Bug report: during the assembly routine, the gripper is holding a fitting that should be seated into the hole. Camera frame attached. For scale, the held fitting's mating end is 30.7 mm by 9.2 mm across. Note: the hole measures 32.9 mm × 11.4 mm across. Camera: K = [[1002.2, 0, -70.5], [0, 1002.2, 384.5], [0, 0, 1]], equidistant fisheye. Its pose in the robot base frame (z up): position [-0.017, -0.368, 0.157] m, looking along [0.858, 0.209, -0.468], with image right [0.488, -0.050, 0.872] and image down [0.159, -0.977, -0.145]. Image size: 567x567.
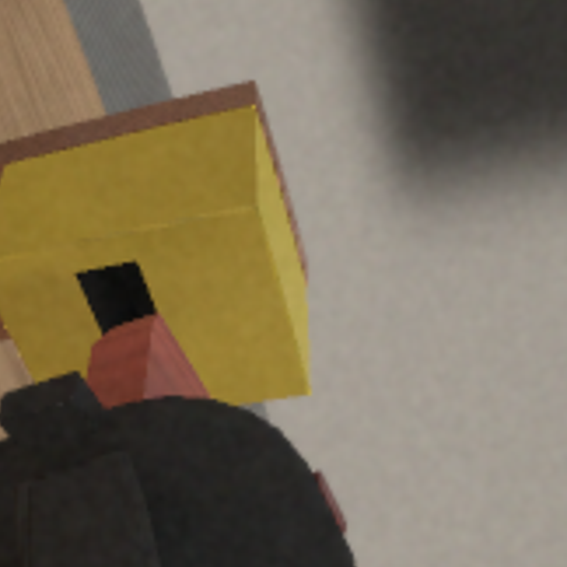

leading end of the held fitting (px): (173,377)
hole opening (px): (134,336)
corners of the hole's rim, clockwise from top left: (74,273), (136,260), (189,395), (132,403)
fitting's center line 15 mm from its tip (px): (165,453)
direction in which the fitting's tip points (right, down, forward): [0.23, -0.70, 0.67]

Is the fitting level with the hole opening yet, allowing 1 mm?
no
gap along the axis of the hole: 27.3 mm
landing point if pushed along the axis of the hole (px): (183,263)
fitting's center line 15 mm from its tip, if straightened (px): (164,453)

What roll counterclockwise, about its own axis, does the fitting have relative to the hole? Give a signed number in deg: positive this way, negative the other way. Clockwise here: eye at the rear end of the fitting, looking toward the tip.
9

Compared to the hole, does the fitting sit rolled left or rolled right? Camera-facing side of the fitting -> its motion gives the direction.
left

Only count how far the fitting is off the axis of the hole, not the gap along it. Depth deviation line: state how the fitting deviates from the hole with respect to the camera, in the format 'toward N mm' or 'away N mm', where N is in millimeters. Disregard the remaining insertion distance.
toward 18.0 mm

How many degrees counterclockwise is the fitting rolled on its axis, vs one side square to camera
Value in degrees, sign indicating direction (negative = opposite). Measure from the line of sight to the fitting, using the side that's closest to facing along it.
29

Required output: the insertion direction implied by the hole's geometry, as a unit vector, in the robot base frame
[0.58, 0.81, 0.00]

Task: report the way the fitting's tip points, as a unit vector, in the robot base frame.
[0.58, 0.82, -0.01]
